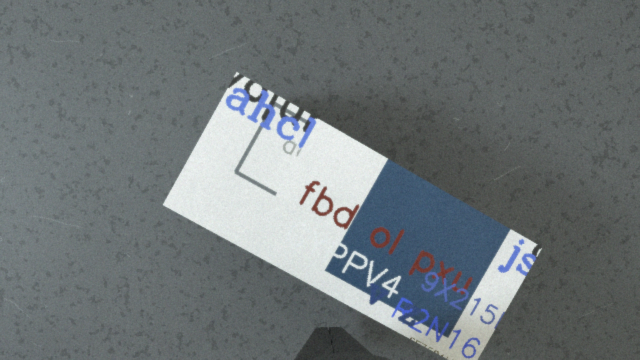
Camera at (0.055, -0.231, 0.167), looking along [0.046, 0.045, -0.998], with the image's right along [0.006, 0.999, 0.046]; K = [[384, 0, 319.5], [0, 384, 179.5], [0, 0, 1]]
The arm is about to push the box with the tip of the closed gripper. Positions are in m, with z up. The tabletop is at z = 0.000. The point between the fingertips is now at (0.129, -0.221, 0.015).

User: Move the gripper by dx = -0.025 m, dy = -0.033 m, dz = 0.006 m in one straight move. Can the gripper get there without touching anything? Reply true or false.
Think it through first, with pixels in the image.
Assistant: Path of the gripper's tip: (328, 344) to (244, 289)
Height above the table: 0.015 m to 0.021 m
Nothing is in the way.
Answer: true
